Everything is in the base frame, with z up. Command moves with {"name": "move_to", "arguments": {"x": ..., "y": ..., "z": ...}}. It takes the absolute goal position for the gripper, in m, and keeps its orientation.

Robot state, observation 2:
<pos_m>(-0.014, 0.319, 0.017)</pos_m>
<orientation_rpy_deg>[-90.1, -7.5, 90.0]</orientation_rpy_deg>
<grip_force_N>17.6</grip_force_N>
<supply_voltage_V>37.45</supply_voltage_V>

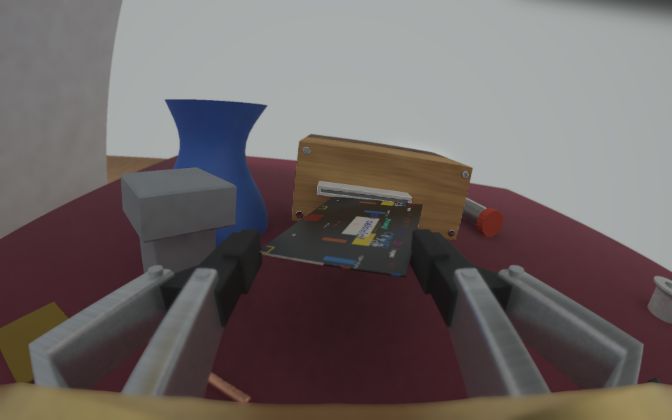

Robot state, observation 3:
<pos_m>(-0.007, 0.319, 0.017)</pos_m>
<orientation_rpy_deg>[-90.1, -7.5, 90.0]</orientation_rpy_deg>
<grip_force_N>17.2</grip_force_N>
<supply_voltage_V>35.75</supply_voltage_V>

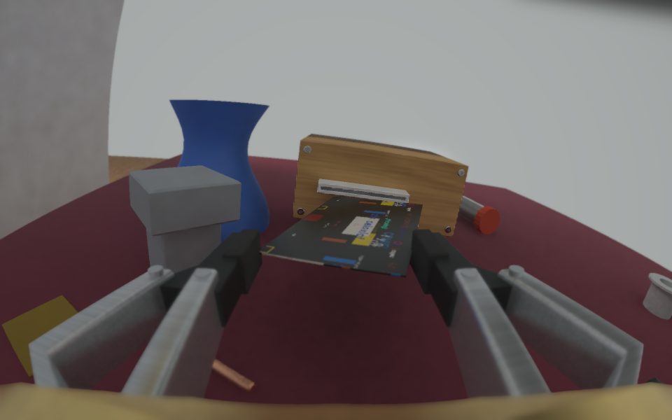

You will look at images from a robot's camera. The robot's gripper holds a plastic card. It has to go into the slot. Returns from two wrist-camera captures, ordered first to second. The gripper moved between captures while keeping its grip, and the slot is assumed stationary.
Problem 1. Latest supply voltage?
35.75 V

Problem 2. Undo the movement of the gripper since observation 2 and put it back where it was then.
{"name": "move_to", "arguments": {"x": -0.014, "y": 0.319, "z": 0.017}}

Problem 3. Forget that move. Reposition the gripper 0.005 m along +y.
{"name": "move_to", "arguments": {"x": -0.007, "y": 0.324, "z": 0.017}}
